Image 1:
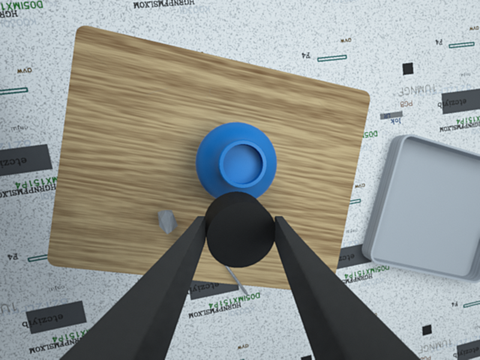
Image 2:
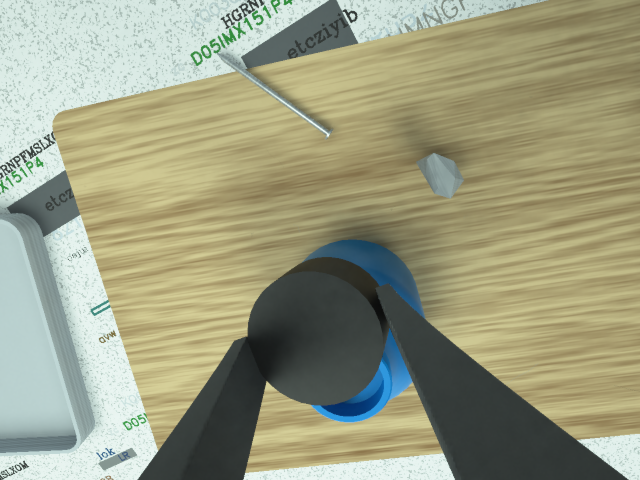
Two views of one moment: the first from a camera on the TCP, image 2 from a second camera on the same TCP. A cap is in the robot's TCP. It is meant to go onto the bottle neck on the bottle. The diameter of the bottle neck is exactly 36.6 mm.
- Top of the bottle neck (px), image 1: (243, 164)
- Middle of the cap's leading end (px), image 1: (234, 220)
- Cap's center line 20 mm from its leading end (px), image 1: (241, 234)
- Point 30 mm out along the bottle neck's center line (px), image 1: (250, 165)
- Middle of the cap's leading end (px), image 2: (329, 316)
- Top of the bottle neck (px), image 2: (346, 384)
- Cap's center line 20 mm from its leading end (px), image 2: (315, 336)
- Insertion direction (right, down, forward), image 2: [0.10, -0.26, 0.96]
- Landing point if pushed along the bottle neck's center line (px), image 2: (333, 294)
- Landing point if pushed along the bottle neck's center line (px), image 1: (232, 214)

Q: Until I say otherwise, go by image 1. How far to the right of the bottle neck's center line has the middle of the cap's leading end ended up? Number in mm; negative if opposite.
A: -8.6

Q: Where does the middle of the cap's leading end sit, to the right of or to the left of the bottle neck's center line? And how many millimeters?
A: Left, 8.6 mm

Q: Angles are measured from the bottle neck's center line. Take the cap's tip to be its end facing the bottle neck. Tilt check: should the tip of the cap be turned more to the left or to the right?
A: right

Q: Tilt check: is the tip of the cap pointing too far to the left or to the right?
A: left

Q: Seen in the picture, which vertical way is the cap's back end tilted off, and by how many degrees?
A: Down, 9°

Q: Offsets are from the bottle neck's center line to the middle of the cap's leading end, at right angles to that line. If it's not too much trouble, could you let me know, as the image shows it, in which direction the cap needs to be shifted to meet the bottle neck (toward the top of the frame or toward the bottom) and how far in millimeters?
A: Toward the top of the frame, 37.5 mm

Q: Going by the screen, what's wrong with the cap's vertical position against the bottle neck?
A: It's low

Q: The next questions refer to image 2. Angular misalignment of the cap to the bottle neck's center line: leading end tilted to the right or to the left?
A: Right
